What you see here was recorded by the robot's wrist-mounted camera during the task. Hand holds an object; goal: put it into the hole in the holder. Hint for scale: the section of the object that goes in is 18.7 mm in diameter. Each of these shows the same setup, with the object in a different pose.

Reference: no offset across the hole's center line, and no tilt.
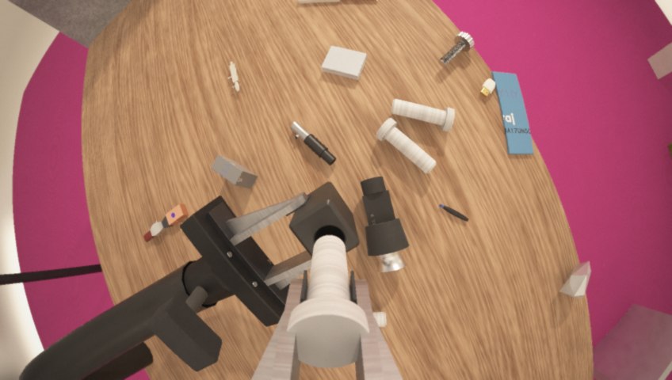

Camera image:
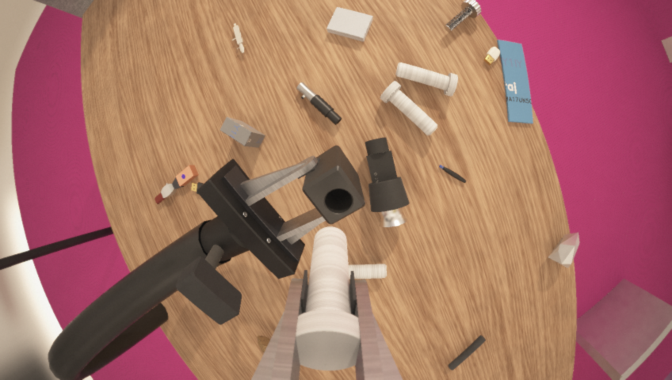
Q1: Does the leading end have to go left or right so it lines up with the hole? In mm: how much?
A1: right, 6 mm

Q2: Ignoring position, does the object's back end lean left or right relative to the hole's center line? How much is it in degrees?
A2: left, 0.5°
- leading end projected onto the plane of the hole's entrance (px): (330, 206)
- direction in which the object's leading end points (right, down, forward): [0.00, -0.39, 0.92]

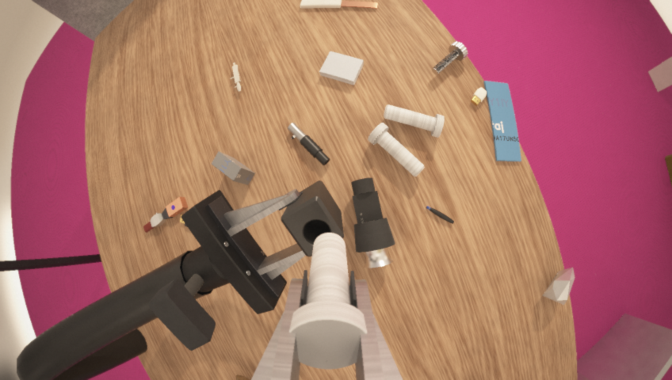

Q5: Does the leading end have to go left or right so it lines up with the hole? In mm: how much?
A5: left, 9 mm

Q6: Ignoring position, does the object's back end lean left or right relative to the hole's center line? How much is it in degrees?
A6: right, 0.2°
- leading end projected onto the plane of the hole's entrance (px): (329, 227)
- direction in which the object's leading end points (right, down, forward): [-0.01, -0.28, 0.96]

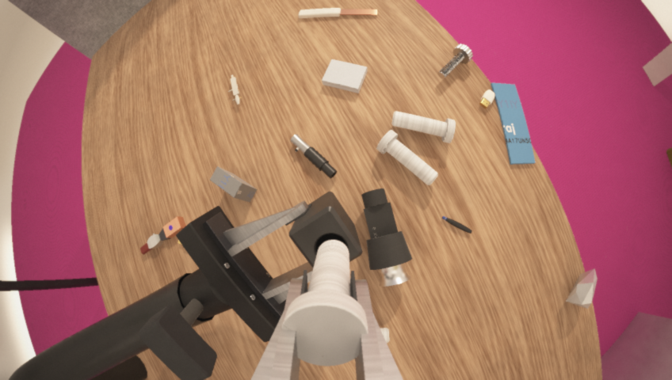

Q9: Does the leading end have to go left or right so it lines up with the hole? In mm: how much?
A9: left, 1 mm

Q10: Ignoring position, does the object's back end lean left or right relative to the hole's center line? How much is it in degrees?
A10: left, 2.7°
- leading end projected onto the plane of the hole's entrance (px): (333, 251)
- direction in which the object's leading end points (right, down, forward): [0.03, -0.16, 0.99]

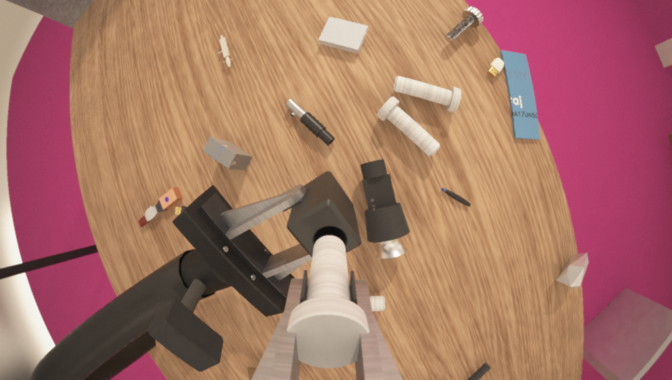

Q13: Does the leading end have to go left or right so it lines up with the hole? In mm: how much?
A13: 0 mm

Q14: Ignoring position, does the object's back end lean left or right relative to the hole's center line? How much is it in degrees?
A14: left, 0.8°
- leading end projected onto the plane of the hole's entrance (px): (329, 244)
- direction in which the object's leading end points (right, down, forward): [-0.02, -0.24, 0.97]

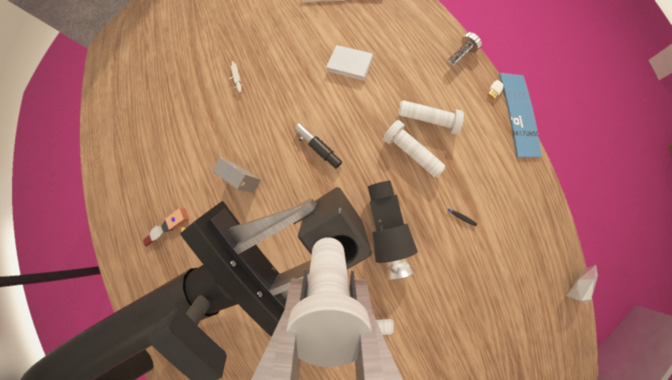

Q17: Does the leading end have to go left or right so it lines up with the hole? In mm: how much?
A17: right, 8 mm

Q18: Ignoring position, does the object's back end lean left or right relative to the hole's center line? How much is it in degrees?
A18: right, 1.0°
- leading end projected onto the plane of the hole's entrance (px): (328, 250)
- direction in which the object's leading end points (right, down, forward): [-0.03, -0.19, 0.98]

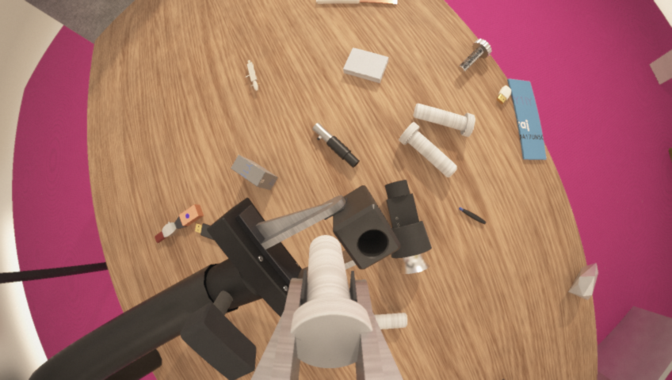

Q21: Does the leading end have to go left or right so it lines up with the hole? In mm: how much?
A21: right, 30 mm

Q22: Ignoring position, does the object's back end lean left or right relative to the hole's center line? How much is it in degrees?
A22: right, 2.8°
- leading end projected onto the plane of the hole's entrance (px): (325, 240)
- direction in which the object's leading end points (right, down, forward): [-0.06, -0.24, 0.97]

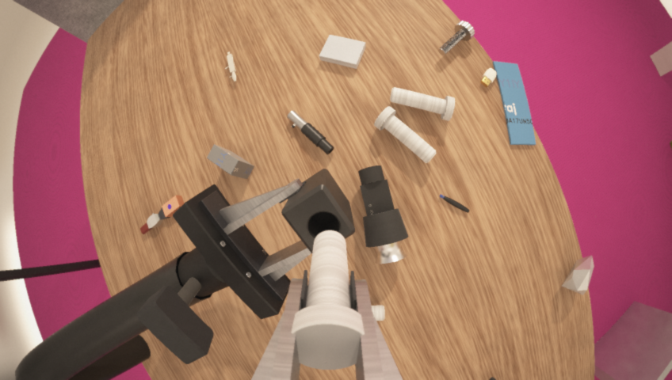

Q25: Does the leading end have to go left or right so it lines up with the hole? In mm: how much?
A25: left, 4 mm
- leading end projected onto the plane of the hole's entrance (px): (330, 237)
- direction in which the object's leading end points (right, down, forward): [-0.01, -0.32, 0.95]
